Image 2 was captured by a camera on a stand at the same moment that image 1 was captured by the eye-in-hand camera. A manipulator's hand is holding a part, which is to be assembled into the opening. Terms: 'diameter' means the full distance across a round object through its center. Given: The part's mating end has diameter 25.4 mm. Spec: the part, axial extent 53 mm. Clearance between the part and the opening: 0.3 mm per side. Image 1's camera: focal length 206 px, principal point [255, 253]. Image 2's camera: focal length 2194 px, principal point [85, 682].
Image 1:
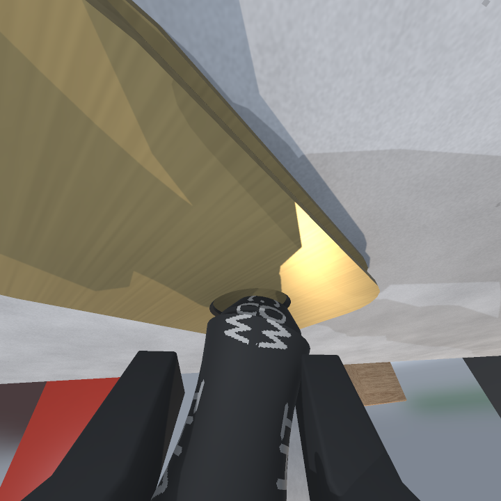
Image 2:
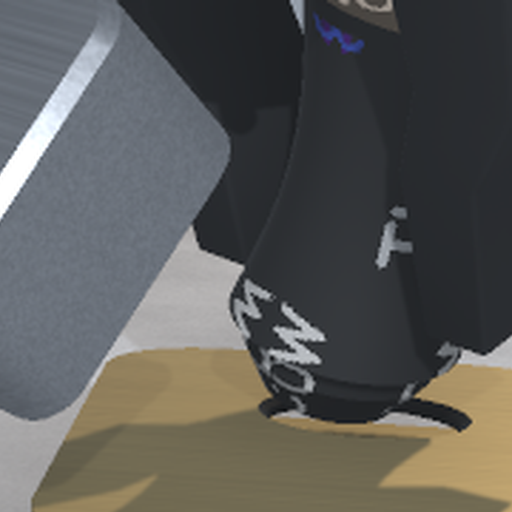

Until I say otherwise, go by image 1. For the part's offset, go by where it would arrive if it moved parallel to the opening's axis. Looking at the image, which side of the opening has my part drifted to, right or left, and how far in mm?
Right, 4.0 mm

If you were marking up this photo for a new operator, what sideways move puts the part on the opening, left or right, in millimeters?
Left, 4.0 mm

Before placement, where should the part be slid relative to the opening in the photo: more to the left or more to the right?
It should be slid more to the left.

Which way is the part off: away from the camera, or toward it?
toward

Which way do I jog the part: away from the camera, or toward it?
away

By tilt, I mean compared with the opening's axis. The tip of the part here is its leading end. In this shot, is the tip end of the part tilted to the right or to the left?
It's tilted to the right.

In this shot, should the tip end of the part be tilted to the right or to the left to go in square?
It should be tilted to the left.

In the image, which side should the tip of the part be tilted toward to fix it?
Left

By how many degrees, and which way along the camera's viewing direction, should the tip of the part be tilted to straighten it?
8° toward the camera

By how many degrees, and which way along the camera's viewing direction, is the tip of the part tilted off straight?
8° away from the camera
